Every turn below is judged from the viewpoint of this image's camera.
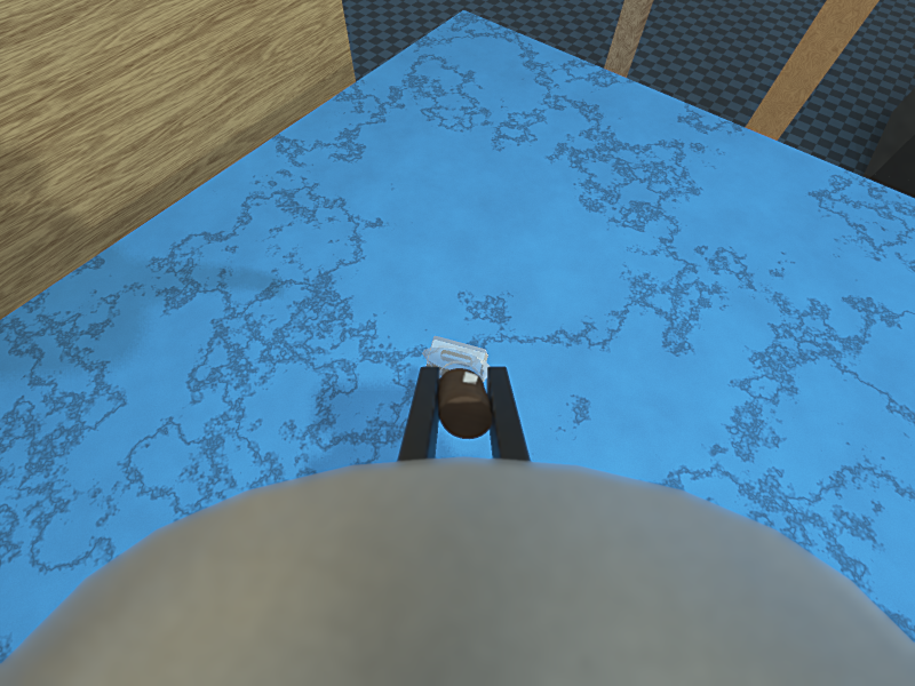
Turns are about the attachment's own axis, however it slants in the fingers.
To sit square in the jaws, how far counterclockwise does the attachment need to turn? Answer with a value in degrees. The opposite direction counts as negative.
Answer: 16
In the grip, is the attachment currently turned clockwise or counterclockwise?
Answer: Clockwise
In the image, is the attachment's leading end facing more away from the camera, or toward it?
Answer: Away
